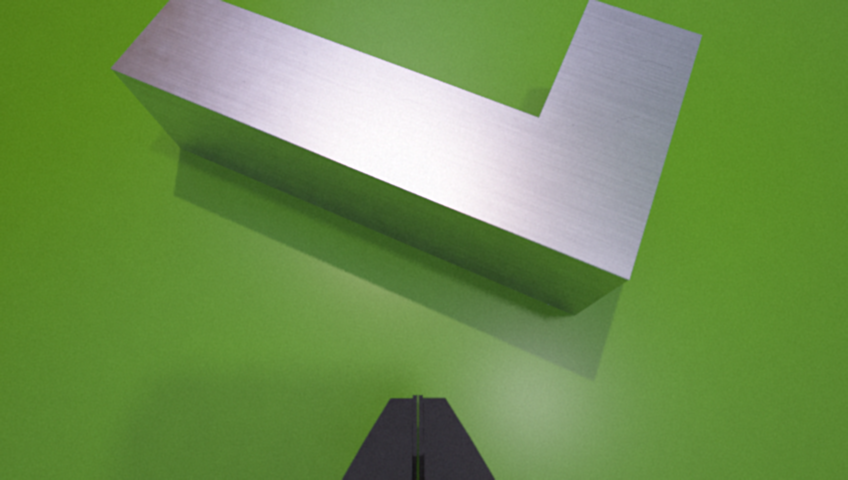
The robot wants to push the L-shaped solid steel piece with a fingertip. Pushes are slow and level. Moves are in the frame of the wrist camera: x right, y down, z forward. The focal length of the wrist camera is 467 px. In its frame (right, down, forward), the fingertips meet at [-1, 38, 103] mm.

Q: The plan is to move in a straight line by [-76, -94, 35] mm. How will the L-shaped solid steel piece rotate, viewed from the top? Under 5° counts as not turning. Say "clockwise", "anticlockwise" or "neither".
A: clockwise

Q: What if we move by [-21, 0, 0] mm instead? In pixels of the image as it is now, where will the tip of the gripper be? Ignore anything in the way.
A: [322, 411]

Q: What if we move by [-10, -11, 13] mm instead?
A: [379, 346]

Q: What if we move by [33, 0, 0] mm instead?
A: [567, 411]
